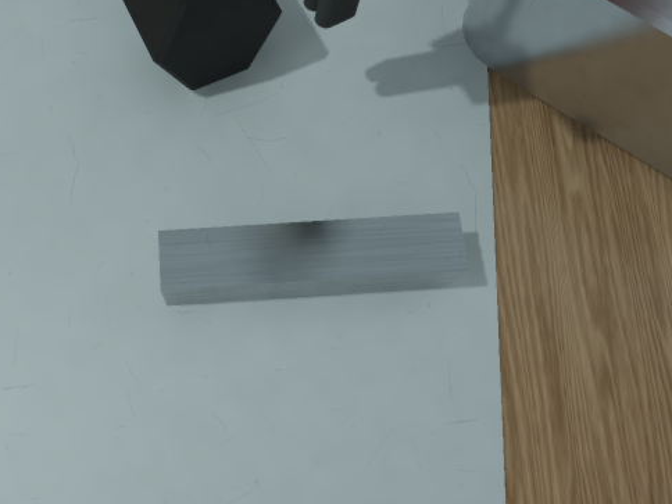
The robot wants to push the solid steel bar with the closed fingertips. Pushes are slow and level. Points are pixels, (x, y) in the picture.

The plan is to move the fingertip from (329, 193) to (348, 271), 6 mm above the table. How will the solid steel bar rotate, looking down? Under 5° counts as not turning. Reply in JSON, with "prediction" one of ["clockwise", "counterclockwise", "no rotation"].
{"prediction": "clockwise"}

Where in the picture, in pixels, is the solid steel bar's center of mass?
(308, 260)

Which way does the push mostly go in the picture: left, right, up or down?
down
